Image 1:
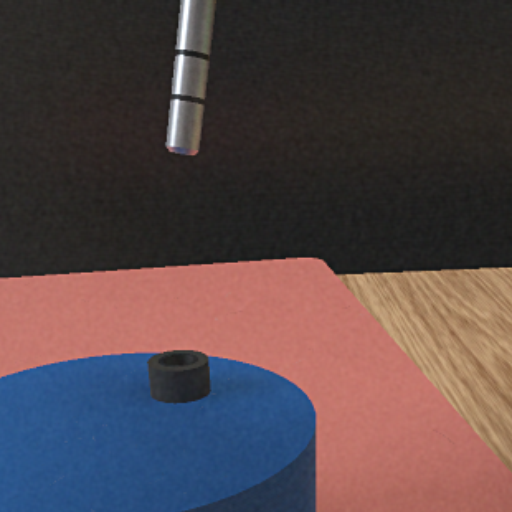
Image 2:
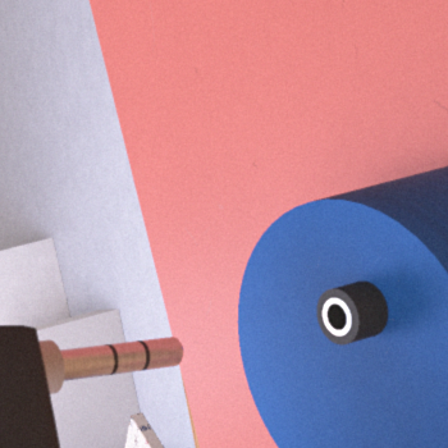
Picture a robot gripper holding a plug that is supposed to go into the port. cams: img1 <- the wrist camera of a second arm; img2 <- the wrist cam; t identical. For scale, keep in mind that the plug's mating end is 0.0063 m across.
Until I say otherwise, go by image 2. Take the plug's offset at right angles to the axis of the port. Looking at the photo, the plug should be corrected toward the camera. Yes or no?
No

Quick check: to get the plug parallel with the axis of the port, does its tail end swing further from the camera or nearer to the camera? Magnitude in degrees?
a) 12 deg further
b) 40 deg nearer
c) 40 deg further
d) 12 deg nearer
a

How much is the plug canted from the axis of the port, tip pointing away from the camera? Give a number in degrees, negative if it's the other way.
12

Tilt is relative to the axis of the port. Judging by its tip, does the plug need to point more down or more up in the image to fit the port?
up

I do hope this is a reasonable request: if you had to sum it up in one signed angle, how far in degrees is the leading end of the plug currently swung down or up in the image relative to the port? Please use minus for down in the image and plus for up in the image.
-7°

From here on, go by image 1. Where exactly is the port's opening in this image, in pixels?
[178, 360]

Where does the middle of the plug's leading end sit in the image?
[182, 153]

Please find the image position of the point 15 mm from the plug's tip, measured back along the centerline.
[191, 68]

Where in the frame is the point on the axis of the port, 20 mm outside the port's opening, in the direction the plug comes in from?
[170, 265]

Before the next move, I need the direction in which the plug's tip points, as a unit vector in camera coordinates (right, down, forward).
[-0.14, 0.94, 0.32]

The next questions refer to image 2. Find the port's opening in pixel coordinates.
[336, 317]

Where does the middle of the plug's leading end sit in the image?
[177, 351]

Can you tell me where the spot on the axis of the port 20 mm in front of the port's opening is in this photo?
[256, 339]

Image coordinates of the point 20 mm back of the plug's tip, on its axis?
[95, 361]

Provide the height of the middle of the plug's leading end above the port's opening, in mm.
40

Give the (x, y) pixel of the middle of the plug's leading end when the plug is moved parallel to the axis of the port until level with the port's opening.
[347, 303]

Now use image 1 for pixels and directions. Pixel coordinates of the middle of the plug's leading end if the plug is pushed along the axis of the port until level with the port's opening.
[196, 354]

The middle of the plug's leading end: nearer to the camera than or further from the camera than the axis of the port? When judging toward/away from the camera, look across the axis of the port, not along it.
Further

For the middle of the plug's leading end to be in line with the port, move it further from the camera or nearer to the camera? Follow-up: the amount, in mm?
3 mm nearer
